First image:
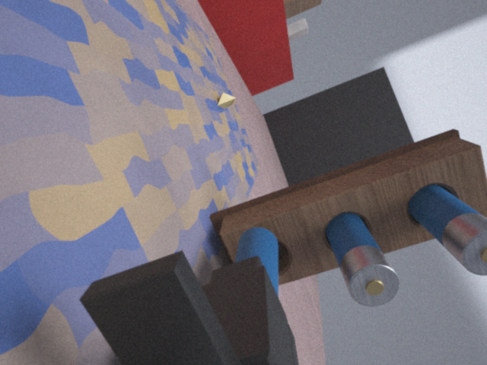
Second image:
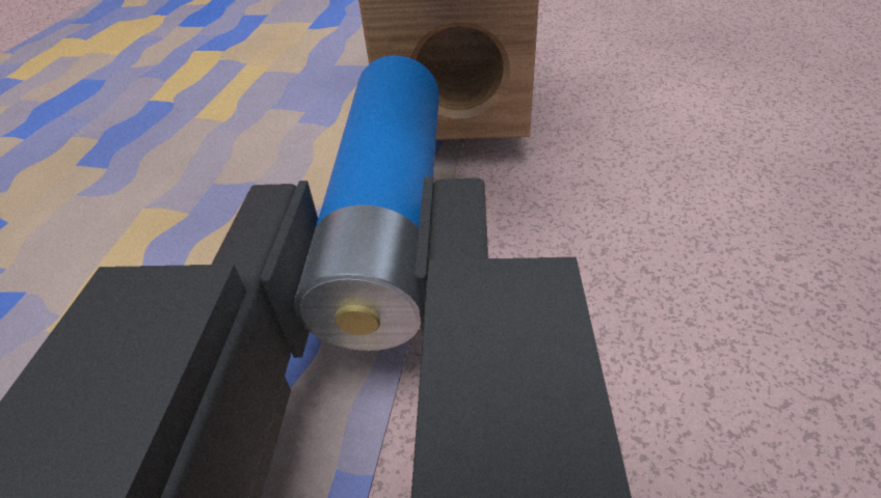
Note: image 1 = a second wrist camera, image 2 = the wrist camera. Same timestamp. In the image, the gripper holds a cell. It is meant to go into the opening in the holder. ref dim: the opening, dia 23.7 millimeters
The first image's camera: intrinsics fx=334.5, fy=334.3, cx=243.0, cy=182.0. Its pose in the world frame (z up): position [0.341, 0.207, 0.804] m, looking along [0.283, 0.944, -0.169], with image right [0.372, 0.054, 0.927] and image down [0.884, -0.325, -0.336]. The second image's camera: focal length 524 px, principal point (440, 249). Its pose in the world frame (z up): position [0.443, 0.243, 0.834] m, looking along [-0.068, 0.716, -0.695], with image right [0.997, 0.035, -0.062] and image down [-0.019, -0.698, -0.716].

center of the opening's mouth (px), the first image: (268, 258)
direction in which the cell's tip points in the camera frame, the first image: [0.09, -0.33, 0.94]
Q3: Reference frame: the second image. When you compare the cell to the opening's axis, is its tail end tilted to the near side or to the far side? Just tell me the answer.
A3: far side
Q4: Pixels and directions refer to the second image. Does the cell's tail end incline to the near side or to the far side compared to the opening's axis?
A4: far side
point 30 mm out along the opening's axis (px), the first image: (269, 291)
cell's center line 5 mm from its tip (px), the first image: (257, 249)
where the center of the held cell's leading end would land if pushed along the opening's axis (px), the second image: (401, 77)
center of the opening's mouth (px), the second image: (459, 73)
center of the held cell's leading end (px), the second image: (398, 94)
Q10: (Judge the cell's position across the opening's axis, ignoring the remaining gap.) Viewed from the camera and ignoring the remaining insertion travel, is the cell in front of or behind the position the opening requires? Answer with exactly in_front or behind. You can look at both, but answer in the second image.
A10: behind
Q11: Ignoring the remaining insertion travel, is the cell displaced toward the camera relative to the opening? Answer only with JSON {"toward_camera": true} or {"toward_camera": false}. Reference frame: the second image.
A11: {"toward_camera": false}
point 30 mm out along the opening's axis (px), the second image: (457, 134)
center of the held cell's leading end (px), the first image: (258, 244)
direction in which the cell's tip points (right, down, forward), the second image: [0.04, -0.72, 0.69]
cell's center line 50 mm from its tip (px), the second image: (373, 231)
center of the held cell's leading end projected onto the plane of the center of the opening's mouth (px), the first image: (258, 236)
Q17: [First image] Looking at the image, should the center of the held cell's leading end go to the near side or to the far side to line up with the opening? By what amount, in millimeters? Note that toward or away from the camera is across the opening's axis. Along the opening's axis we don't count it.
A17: far side, 14 mm
